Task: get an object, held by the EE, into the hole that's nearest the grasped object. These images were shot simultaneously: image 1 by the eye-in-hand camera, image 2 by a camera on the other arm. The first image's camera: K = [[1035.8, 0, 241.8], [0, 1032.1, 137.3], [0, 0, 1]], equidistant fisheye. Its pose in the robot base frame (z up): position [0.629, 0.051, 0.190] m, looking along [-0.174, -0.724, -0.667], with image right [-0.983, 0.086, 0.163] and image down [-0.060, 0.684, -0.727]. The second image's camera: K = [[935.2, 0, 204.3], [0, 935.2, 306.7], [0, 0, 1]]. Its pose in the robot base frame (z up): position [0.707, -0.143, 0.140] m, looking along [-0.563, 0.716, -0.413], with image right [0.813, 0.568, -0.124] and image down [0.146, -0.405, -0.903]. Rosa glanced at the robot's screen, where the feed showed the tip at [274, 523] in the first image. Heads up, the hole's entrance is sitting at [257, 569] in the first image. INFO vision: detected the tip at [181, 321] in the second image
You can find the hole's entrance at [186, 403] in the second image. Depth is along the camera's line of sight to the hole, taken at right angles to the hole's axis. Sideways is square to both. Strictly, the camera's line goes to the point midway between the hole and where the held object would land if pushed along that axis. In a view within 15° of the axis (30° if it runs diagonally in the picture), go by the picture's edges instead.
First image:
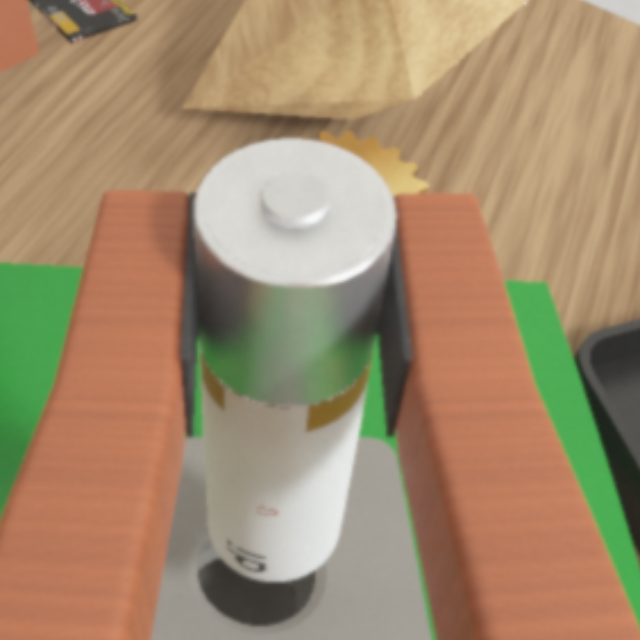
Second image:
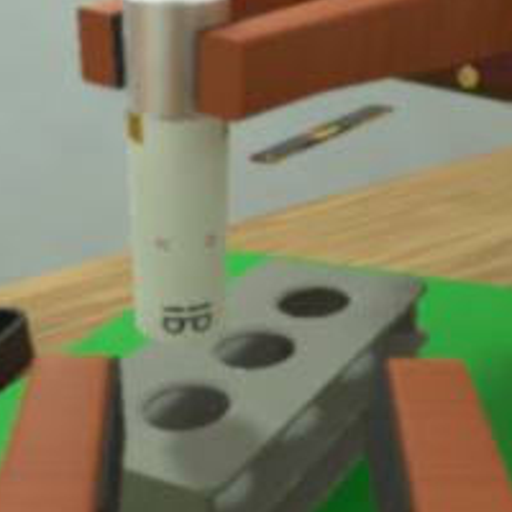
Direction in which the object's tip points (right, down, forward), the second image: [0.00, 0.86, 0.50]

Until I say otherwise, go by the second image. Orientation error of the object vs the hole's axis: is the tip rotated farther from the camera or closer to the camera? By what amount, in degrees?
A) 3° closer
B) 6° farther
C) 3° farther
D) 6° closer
B

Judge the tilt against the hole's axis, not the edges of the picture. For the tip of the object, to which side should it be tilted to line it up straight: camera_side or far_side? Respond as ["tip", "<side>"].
["tip", "camera_side"]
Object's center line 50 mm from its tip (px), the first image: [288, 306]
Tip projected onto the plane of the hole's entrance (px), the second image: [193, 402]
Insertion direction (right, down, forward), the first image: [-0.16, 0.73, 0.67]
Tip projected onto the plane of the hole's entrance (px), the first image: [250, 575]
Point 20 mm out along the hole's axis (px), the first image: [282, 514]
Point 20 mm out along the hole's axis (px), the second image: [173, 318]
